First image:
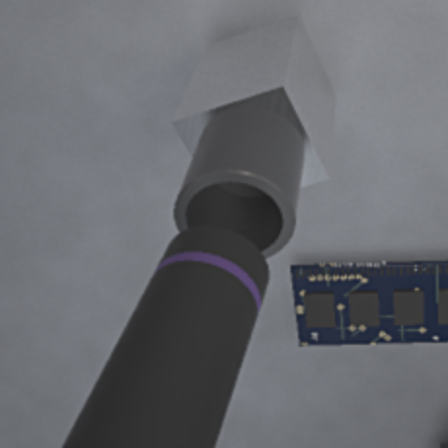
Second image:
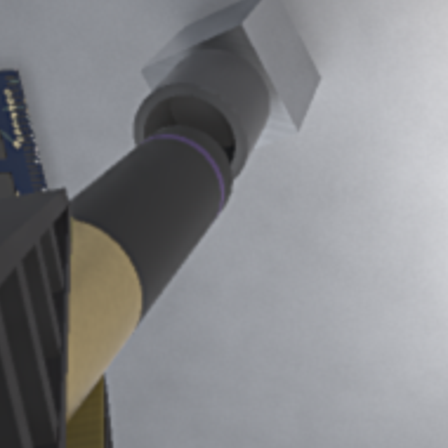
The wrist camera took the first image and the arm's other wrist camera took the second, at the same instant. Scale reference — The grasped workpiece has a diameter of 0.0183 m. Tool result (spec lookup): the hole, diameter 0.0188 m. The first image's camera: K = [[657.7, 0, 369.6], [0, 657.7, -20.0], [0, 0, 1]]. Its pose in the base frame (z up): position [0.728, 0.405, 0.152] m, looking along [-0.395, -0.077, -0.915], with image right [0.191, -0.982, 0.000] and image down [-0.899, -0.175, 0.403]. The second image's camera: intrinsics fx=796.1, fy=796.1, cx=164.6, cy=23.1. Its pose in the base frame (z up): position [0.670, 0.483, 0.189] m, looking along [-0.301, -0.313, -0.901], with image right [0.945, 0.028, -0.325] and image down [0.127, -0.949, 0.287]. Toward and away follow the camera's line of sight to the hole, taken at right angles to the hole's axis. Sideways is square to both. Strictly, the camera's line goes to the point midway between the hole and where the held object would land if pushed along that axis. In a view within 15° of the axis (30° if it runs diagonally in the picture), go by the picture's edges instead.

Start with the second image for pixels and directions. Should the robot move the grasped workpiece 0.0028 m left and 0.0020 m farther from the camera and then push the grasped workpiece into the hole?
Not yet. Tilt the grasped workpiece's tail end 5° right and 6° farther from the camera, pivoting on its leading end. Then make that move, and slide it straight in.
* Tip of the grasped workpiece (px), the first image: (218, 265)
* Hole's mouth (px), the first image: (234, 220)
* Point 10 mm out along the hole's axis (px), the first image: (223, 261)
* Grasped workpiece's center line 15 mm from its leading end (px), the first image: (184, 344)
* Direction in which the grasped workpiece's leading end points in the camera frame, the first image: [0.13, -0.40, 0.91]
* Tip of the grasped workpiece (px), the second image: (183, 174)
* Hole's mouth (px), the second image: (188, 140)
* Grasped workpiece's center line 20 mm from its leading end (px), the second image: (141, 218)
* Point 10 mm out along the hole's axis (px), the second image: (172, 163)
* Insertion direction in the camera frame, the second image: [0.33, -0.29, 0.90]
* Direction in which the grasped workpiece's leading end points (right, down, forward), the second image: [0.35, -0.16, 0.92]
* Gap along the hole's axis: 0.0141 m
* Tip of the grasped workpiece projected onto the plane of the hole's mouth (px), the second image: (205, 141)
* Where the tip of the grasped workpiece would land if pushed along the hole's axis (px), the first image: (234, 206)
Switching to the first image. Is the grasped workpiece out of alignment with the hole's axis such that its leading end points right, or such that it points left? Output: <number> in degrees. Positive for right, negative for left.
+7
